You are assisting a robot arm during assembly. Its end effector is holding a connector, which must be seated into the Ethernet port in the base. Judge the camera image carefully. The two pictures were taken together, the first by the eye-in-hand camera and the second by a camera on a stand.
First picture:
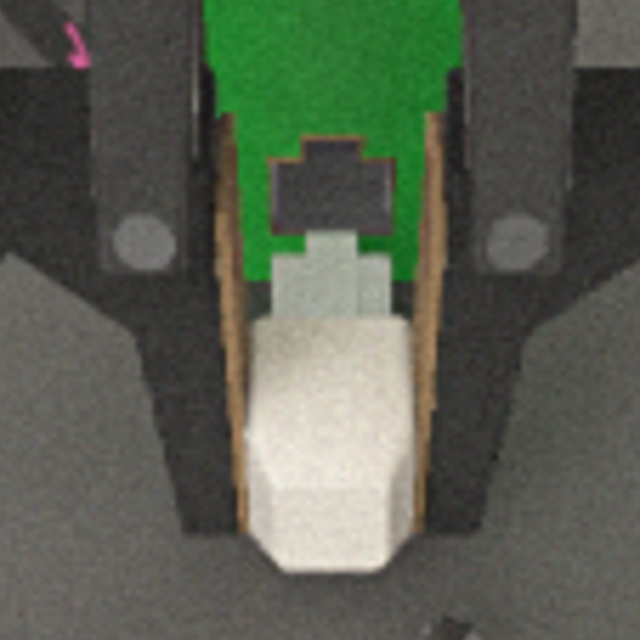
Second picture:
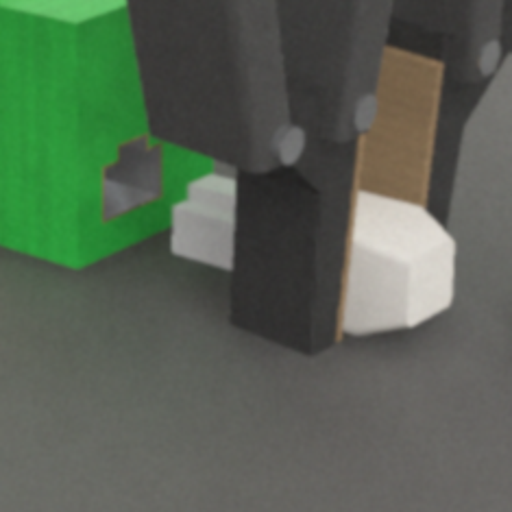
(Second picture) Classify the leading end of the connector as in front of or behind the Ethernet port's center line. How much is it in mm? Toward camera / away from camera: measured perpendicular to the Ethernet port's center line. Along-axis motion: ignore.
1 mm behind
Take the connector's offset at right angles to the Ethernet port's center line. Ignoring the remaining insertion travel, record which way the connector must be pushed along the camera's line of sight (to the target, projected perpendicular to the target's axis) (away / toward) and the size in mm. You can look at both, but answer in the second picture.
Toward, 1 mm
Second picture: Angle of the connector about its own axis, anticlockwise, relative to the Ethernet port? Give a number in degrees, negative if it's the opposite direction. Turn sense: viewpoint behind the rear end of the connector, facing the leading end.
0
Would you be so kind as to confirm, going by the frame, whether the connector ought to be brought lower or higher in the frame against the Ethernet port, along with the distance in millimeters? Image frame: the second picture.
Higher, 2 mm
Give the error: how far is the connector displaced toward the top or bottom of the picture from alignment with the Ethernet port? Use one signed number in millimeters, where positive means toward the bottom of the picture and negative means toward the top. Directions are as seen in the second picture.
+2 mm
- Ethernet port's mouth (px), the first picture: [331, 197]
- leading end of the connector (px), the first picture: [331, 284]
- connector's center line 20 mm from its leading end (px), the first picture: [331, 413]
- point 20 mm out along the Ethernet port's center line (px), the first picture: [331, 316]
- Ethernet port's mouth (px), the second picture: [132, 182]
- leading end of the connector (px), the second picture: [198, 217]
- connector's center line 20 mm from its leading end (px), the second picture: [323, 252]
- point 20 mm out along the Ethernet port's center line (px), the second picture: [252, 215]
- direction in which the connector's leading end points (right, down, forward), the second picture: [-0.70, -0.21, 0.68]
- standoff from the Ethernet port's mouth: 11 mm
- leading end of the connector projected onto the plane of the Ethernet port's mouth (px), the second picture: [132, 198]
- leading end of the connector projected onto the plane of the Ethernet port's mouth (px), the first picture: [331, 220]
